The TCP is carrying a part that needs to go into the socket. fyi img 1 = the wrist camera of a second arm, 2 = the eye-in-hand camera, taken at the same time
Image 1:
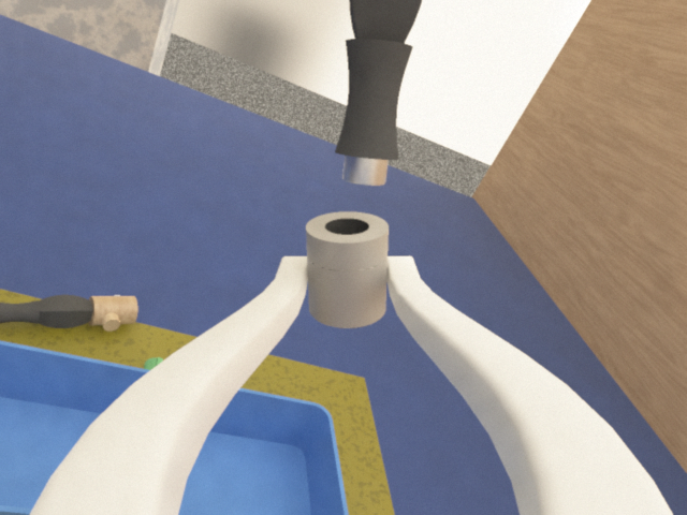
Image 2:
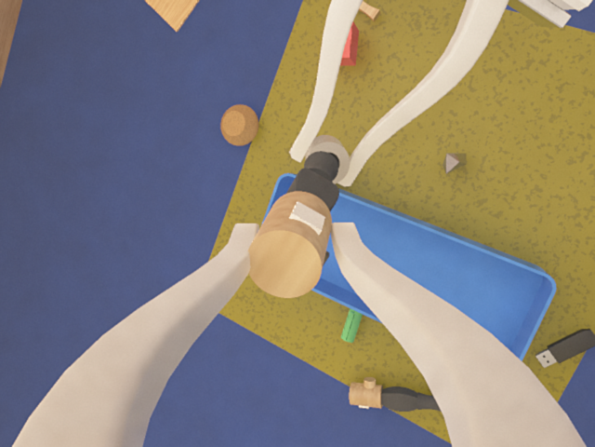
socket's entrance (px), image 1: [347, 226]
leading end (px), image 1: [363, 181]
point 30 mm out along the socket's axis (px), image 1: [346, 107]
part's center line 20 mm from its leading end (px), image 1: [373, 98]
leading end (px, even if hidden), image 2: [322, 164]
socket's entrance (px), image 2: [328, 163]
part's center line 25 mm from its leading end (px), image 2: [315, 181]
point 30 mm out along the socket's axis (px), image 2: [333, 177]
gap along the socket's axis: 12.0 mm
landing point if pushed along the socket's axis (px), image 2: [321, 159]
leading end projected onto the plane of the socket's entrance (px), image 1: [363, 226]

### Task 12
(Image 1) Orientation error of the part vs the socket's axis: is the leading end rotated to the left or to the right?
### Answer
left

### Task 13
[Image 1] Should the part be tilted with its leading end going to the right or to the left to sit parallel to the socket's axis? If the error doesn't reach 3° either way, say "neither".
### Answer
right

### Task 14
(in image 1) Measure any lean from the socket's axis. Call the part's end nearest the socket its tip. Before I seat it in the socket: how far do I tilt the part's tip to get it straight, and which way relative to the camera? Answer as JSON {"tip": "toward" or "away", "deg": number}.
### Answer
{"tip": "away", "deg": 9}

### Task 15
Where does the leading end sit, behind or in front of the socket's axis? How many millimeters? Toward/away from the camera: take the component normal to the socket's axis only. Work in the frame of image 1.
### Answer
0.3 mm in front
